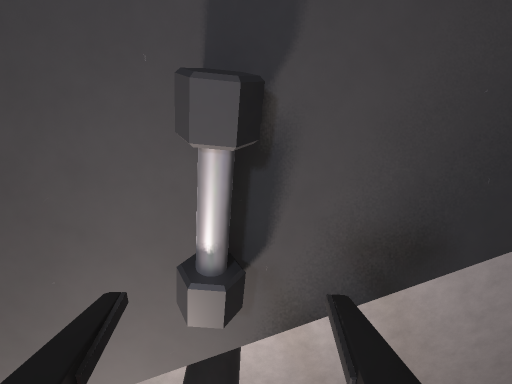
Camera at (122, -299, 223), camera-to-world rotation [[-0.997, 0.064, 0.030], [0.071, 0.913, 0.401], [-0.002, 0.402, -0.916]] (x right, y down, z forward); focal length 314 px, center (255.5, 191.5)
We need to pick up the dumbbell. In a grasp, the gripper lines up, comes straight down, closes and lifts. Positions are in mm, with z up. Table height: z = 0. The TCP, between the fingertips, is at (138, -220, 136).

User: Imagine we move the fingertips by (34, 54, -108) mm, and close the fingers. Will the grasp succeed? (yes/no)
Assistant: no

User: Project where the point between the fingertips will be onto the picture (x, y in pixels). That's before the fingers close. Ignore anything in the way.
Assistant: (202, 253)

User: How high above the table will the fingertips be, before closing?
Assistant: 28 mm

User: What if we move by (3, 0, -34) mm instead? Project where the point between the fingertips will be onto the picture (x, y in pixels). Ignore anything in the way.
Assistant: (227, 245)

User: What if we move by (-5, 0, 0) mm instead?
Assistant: (240, 297)

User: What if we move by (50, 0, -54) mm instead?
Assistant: (140, 228)

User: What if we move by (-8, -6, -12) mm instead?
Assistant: (248, 263)

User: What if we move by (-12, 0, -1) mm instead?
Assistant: (260, 293)

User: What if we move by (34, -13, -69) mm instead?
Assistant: (172, 192)

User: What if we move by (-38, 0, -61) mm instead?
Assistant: (308, 211)

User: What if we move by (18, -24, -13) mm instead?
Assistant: (173, 223)
